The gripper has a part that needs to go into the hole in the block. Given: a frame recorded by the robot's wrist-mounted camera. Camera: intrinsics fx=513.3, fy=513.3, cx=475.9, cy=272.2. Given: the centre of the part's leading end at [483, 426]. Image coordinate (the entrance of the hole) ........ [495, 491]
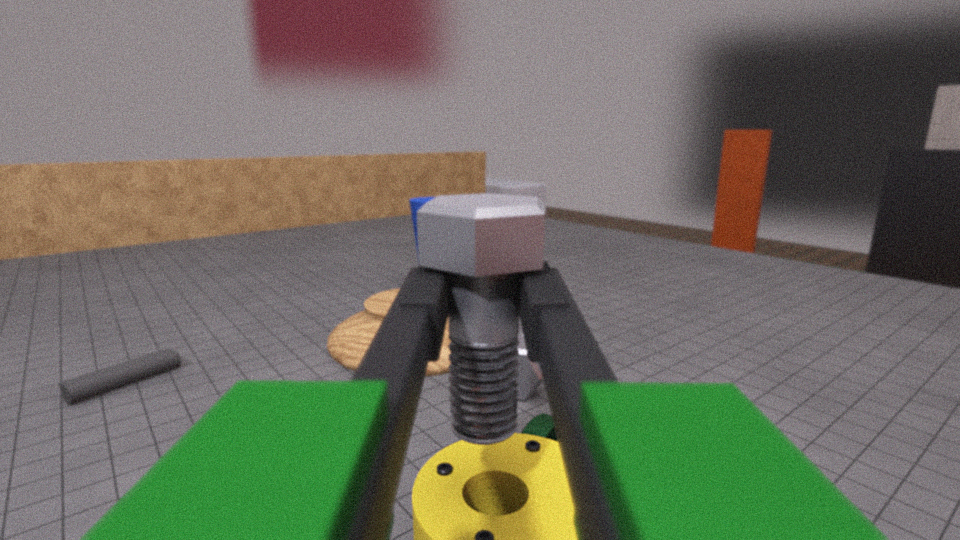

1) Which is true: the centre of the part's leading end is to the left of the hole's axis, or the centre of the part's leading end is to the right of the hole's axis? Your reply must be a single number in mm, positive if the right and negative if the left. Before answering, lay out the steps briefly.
Bottom at [483, 426], hole at [495, 491]
Gap along the axis ≈ 25.1 mm
Pushed straight in, it lands at [483, 500]
Its miss has a component of 12.1 px to the left
Scale that way ≈ 3.26 px/mm
Offset = 12.1 / 3.26 = 3.7 mm
Answer: -3.7
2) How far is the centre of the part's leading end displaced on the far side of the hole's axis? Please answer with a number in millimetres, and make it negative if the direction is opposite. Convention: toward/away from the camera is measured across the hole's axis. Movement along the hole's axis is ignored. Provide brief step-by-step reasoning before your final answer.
Bottom at [483, 426], hole at [495, 491]
Gap along the axis ≈ 25.1 mm
Pushed straight in, it lands at [483, 500]
Its miss has a component of 8.6 px nearer to the camera
Scale that way ≈ 2.22 px/mm
Offset = 8.6 / 2.22 = 3.9 mm
Answer: -3.9
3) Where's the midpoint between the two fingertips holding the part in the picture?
[483, 285]
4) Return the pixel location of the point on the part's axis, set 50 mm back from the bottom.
[483, 259]
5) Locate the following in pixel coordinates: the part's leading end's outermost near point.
[482, 445]
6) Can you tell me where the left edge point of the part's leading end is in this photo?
[452, 426]
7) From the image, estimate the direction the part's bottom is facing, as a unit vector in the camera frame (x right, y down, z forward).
[0.00, 0.97, 0.26]
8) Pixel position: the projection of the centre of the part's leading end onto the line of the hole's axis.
[496, 419]
